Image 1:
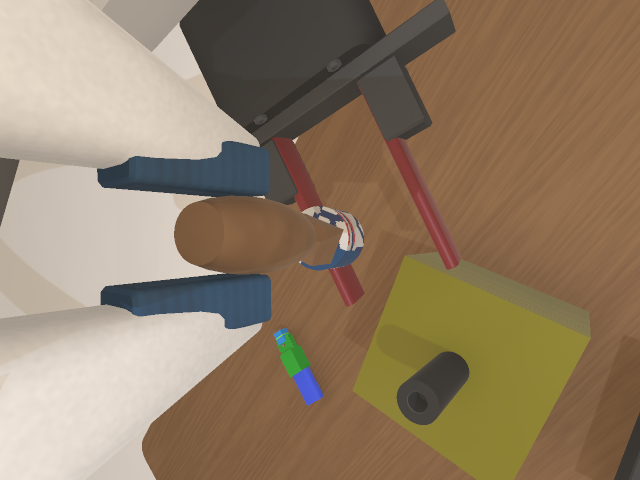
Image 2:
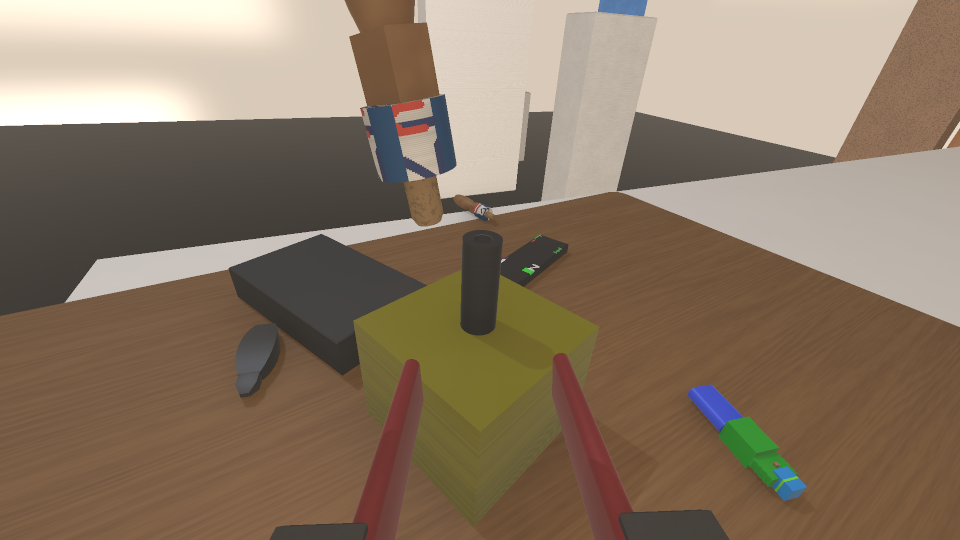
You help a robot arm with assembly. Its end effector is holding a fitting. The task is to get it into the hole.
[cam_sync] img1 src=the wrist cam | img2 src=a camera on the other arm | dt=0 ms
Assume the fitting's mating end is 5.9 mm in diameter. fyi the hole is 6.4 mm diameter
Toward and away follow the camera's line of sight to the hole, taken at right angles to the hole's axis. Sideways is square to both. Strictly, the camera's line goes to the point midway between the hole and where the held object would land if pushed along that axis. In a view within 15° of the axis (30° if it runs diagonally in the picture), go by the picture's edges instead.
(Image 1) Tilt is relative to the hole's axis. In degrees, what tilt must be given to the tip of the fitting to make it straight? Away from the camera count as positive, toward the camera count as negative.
-10°
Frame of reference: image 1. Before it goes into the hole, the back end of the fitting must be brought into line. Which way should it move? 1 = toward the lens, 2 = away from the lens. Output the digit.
2
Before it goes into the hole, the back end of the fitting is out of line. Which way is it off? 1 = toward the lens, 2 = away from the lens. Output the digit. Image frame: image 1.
1
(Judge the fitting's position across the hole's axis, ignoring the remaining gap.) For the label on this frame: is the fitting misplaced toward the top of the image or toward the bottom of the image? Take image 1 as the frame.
Top
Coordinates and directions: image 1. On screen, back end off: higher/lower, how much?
Lower, 4°
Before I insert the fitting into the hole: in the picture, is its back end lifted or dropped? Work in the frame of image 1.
Dropped
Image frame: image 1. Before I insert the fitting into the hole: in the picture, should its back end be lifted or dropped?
Lifted
